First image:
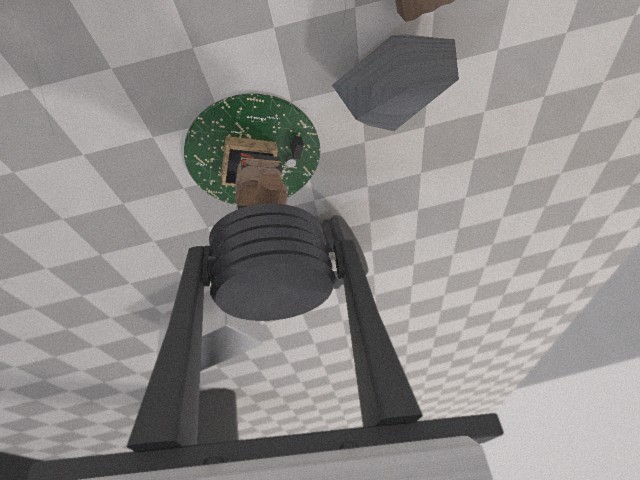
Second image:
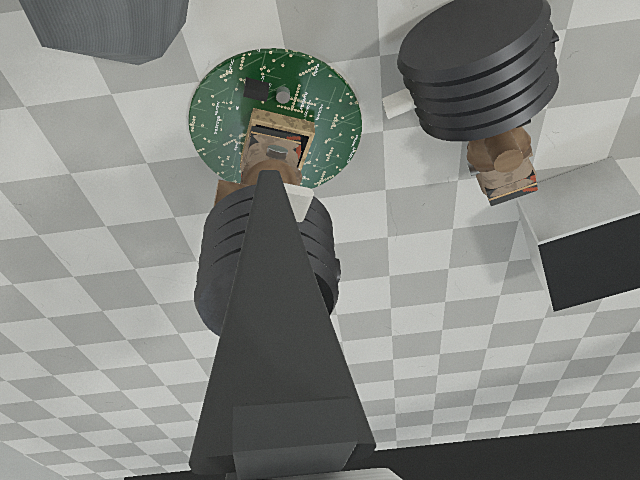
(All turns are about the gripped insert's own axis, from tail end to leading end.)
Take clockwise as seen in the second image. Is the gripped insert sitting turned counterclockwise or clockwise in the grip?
clockwise
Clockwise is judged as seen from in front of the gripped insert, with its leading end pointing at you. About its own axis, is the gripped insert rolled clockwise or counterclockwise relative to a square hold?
counterclockwise
